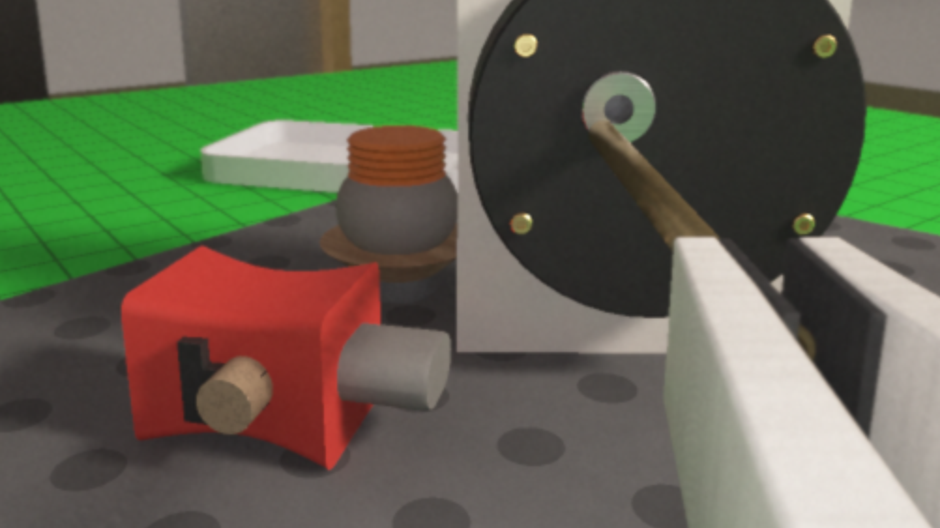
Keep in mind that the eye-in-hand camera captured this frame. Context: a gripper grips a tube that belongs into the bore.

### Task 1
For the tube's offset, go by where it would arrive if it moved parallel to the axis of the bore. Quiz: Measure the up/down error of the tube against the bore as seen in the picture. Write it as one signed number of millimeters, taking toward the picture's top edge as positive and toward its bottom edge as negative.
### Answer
-6.5 mm
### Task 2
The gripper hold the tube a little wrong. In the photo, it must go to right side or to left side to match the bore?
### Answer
Right side
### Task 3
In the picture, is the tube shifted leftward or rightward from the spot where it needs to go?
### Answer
It's shifted leftward.
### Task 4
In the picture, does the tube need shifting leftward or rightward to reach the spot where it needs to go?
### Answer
It needs shifting rightward.
